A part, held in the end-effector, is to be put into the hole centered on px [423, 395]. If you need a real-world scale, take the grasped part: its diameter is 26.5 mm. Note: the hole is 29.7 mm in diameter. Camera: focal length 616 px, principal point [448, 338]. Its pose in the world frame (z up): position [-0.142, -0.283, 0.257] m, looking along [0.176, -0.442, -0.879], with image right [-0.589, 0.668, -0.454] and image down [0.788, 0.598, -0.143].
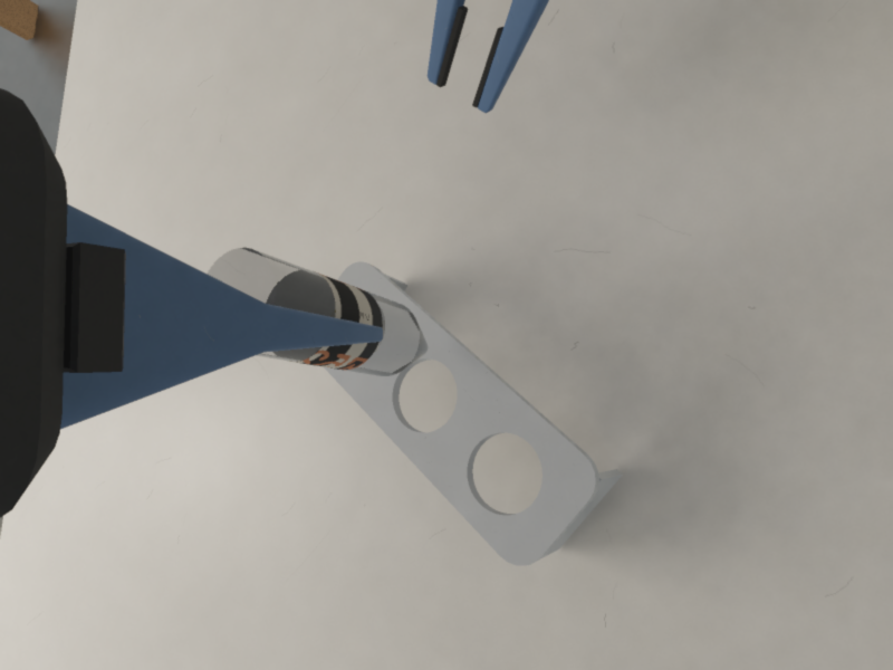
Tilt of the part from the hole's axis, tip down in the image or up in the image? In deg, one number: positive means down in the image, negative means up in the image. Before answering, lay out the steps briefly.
Tip at [420, 347]
20 mm back along its center line: [392, 340]
If it were straight, that would be at [392, 340]
The difference has a component of 0.0 px up in the image
At about 2.81 px/mm, that's 0.0 / 2.81 = 0.0 mm
Its rear end leans asin(0.0 / 20) = 0° that way
=> 0
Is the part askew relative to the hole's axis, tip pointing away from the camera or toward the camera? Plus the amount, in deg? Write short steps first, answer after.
If it were straight, the part would be seen about 31° from end-on
It's seen about 31° from end-on
Its rear end leans 31 - 31 = 0°
=> 0°
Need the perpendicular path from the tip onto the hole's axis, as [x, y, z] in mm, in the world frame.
[16.1, 8.0, 0.0]
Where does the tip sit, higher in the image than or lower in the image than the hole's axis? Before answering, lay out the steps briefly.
Tip at [420, 347], hole at [423, 395]
Gap along the axis ≈ 11.2 mm
Pushed straight in, it lands at [434, 351]
Its miss has a component of 45.0 px up in the image
Scale that way ≈ 2.51 px/mm
Offset = 45.0 / 2.51 = 17.9 mm
=> higher
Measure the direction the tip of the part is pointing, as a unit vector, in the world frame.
[0.00, 0.00, -1.00]
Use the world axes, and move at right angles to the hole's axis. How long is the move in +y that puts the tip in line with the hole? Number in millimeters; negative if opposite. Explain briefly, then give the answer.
Move down in the image ≈ 18.0 mm, along [0.87, 0.49, 0.00]
Move away from the camera ≈ 0.8 mm, along [0.49, -0.87, 0.00]
y: 18.0 × 0.49 + 0.8 × -0.87 = 8.1 mm
=> 8.1
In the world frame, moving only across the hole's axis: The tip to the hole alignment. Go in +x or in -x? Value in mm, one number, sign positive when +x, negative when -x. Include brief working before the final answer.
Move down in the image ≈ 18.0 mm, along [0.87, 0.49, 0.00]
Move away from the camera ≈ 0.8 mm, along [0.49, -0.87, 0.00]
x: 18.0 × 0.87 + 0.8 × 0.49 = 16.1 mm
=> 16.1
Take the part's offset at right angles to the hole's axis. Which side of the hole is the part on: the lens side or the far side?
the lens side
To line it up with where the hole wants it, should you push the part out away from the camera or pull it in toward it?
Push out
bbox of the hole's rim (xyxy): [392, 358, 457, 432]
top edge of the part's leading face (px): [422, 339]
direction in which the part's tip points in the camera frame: [0.45, 0.14, 0.88]
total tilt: 0°
